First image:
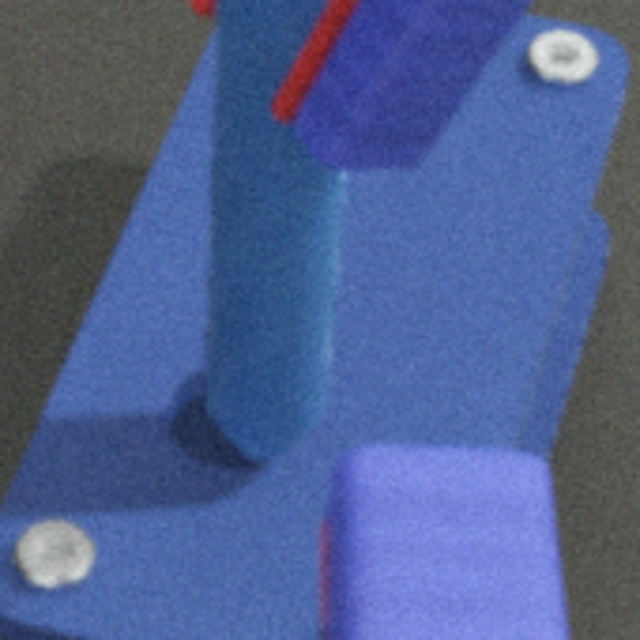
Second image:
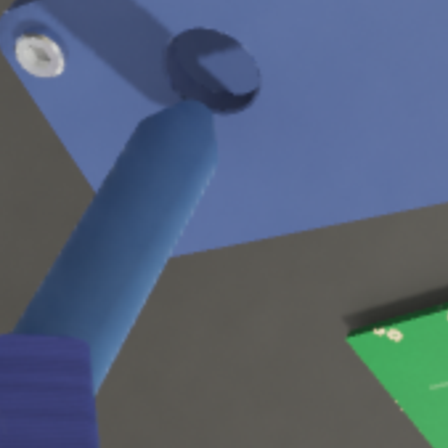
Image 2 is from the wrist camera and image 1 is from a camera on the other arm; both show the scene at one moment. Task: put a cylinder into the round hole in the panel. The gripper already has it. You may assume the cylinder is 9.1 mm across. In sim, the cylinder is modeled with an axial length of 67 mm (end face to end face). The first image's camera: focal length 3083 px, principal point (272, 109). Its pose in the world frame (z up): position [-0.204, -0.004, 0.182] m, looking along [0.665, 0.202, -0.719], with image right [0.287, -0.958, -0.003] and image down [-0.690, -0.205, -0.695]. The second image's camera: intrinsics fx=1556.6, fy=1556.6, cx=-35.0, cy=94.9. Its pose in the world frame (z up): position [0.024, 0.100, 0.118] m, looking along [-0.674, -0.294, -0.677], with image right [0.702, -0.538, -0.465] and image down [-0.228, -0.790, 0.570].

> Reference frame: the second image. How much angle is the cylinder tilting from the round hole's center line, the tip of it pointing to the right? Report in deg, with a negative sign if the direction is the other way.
-2
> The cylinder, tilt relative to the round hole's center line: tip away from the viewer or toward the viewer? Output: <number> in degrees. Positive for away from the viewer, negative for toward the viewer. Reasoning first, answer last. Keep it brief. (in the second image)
If it were straight, the cylinder would be seen about 43° from end-on
It's seen about 45° from end-on
Its rear end leans 45 - 43 = 2° away from the viewer, so its tip points toward the viewer
=> -2
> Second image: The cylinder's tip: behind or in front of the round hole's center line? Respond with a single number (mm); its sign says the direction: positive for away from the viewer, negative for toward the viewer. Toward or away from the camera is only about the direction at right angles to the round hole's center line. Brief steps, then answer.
The second image: tip at (194, 115), round hole at (210, 71)
The first image: tip at (263, 437), round hole at (232, 412)
Let g be the gap along the axis, d the offset away from the second image's camera, and s the offset to the right in the second image
s ≈ 1.1 mm
In the second image it looks 4.7 mm out along the axis: 0.66 g + 0.75 d = 4.7
In the first image it looks -1.9 mm out along the axis: 0.62 g - 0.76 d + 0.21 s = -1.9
Solving: g = 2.0 mm, d = 4.5 mm
=> 4.5
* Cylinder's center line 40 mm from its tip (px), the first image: (284, 70)
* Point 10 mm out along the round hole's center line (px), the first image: (231, 327)
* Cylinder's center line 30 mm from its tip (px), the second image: (77, 319)
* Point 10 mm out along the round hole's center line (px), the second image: (173, 128)
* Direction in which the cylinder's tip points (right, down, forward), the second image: [0.45, -0.61, 0.65]
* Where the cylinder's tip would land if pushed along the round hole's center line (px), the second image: (201, 104)
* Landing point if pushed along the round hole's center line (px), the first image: (263, 454)
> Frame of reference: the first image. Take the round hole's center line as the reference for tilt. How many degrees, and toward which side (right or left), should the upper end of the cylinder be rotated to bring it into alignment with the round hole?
2° to the left
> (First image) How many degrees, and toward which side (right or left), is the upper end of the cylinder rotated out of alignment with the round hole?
2° to the right
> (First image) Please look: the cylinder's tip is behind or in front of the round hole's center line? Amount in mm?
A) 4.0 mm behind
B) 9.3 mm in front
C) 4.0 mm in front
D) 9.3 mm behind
C
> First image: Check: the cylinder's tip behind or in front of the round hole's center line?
In front
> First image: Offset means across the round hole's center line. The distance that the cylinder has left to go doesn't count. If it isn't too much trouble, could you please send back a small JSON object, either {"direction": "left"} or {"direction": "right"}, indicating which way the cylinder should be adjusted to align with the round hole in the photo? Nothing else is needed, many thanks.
{"direction": "left"}
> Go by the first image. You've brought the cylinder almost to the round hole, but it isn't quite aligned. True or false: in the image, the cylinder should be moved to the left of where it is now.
True
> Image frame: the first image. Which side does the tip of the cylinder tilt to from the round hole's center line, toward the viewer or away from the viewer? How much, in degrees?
Away, 2 degrees
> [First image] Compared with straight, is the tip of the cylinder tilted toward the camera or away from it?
The tip is tilted 2° away from the camera.
